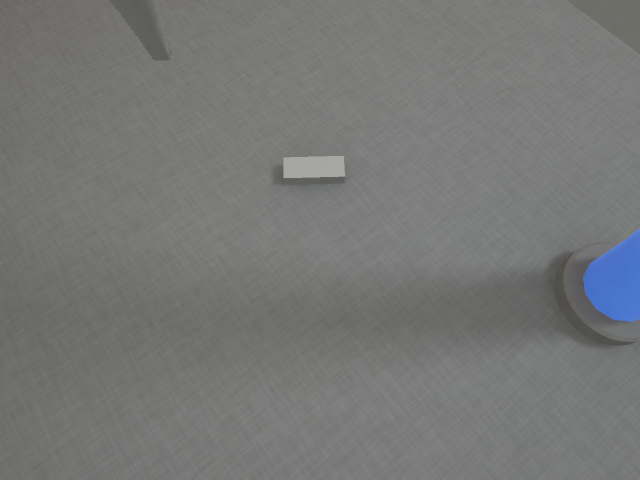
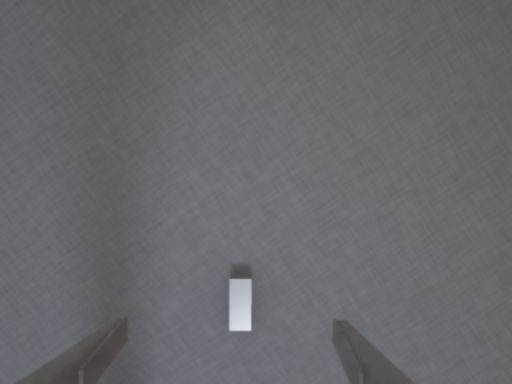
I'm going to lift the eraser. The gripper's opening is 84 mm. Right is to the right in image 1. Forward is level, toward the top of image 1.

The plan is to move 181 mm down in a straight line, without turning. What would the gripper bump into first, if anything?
Nothing
